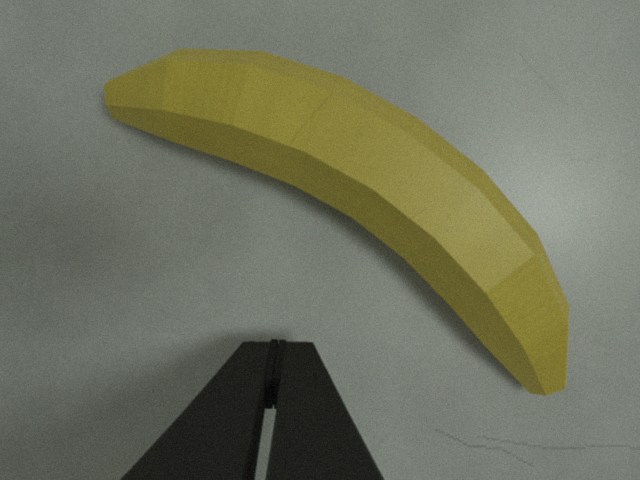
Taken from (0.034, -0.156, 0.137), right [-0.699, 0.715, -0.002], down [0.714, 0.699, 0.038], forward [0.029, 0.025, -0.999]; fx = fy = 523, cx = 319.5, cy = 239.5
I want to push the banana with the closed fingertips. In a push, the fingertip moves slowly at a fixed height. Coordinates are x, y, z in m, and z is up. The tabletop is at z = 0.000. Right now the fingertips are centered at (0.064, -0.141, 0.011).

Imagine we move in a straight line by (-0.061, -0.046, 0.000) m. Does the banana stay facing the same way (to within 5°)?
No

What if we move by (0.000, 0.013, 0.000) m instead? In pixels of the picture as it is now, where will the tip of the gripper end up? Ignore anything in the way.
(318, 391)
